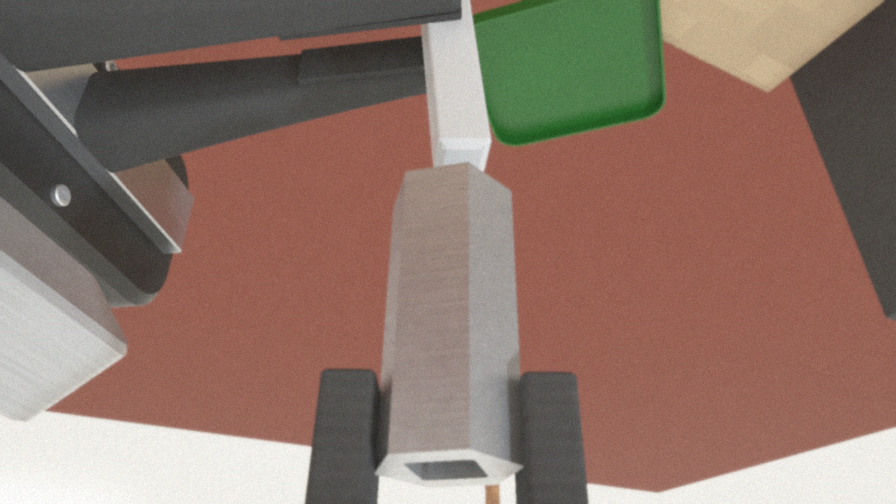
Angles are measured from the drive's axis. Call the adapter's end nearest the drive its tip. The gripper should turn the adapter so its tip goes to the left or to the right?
So the tip goes to the left.

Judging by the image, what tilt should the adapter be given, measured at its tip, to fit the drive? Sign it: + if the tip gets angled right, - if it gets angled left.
-5°

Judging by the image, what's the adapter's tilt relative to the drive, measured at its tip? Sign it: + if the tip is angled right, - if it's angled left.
5°

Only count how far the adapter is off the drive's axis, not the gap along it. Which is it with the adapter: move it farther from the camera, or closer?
Move it closer to the camera, 0.8 mm.

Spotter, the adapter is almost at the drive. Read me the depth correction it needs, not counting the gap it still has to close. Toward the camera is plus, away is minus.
+0.8 mm

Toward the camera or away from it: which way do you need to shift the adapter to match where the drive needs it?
Toward

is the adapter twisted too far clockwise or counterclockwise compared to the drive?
counterclockwise

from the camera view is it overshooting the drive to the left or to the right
to the left

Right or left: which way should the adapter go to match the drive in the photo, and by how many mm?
Right, 2.7 mm
